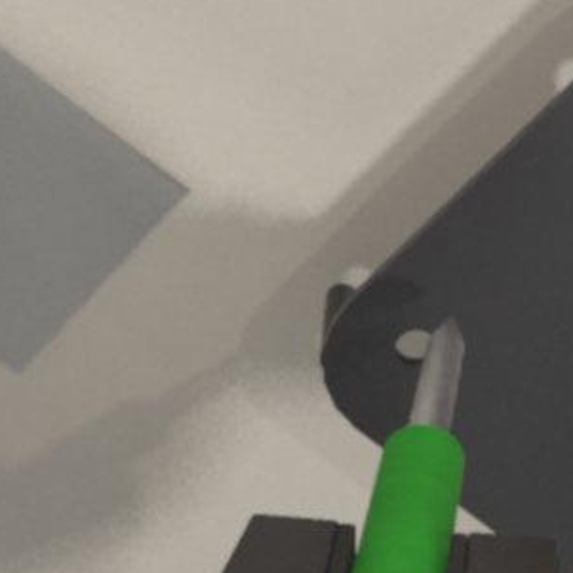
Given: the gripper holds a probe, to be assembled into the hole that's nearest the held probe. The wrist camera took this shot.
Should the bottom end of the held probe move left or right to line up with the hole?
left
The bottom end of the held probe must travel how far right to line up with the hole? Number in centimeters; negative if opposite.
-0.48
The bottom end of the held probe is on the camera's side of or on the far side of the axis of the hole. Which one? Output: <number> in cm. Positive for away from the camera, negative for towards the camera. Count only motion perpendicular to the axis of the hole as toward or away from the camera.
-0.84
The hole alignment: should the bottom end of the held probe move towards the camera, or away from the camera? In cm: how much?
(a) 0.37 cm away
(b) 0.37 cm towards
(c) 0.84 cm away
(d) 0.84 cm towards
c
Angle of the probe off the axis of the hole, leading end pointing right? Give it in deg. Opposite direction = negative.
8
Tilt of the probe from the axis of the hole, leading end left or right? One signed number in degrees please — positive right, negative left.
8
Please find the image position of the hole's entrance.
(416,348)
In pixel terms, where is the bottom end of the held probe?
(451,318)
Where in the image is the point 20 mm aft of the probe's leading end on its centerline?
(434,404)
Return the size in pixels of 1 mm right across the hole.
7.5
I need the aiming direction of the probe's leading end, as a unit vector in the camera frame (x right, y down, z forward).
[0.02, -0.38, 0.92]
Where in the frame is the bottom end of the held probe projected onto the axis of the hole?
(417,378)
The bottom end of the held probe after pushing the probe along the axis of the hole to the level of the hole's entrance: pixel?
(448,290)
